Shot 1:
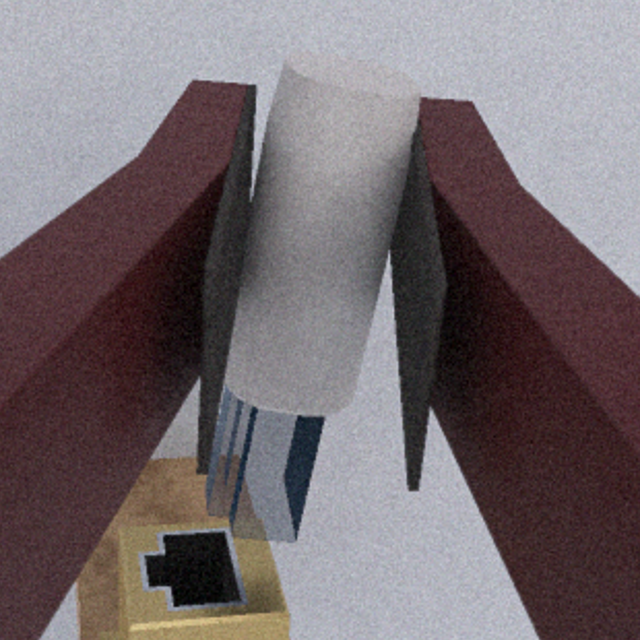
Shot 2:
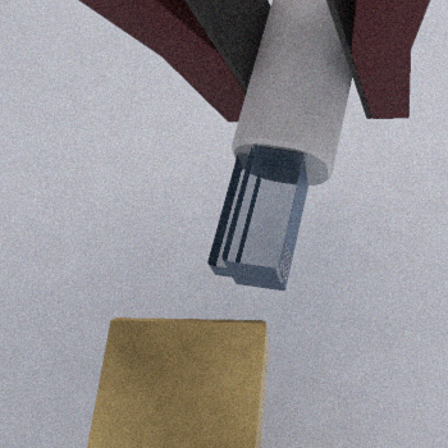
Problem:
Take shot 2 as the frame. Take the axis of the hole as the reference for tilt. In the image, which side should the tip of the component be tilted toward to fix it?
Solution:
Right
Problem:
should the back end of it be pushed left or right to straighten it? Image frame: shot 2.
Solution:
left
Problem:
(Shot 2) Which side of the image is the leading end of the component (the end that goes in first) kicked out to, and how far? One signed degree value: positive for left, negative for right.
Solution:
8°
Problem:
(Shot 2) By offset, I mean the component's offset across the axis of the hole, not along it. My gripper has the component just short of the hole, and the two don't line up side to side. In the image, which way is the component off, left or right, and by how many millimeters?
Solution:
Right, 5.8 mm
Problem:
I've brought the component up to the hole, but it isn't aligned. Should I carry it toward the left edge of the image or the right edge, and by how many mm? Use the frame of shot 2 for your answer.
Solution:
The left edge, 5.8 mm
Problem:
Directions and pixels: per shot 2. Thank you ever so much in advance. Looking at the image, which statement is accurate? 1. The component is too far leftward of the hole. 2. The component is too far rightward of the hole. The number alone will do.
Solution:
2
